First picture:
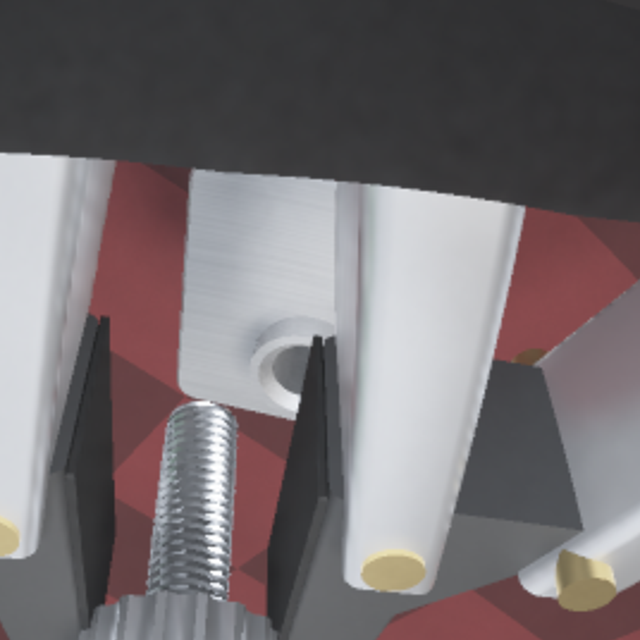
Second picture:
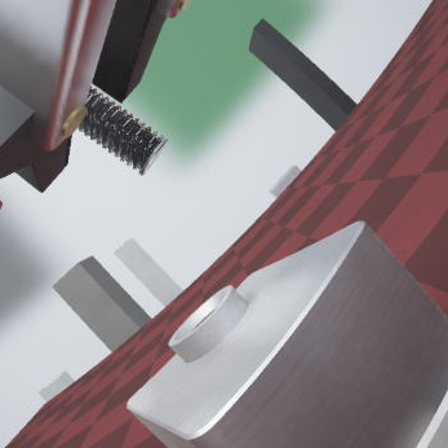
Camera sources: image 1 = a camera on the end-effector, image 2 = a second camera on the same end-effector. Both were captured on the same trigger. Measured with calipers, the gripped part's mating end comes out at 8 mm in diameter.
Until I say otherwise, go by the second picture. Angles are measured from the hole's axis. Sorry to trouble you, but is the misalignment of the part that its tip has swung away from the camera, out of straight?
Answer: Yes
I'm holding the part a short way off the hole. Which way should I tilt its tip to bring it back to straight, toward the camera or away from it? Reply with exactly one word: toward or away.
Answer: toward
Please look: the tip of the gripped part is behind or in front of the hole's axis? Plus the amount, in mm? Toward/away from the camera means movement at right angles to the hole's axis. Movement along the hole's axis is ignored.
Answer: in front, 9 mm
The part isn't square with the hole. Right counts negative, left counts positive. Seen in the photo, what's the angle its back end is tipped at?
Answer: 10°
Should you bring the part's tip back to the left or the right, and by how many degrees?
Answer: The left, 10°
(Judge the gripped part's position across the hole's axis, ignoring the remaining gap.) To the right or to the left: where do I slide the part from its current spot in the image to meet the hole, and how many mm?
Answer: To the left, 14 mm
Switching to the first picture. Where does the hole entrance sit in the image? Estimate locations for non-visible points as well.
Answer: [303, 379]
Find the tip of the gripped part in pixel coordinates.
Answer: [202, 423]
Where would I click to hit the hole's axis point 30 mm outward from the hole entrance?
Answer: [261, 542]
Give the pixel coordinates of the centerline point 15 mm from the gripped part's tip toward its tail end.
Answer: [192, 532]
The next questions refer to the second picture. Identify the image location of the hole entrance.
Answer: [200, 315]
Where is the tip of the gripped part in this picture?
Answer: [155, 158]
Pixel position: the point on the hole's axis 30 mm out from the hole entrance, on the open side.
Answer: [90, 200]
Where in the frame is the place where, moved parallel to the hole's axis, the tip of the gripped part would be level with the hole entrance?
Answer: [263, 267]
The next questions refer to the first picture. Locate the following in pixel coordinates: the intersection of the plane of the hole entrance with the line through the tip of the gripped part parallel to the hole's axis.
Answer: [249, 291]
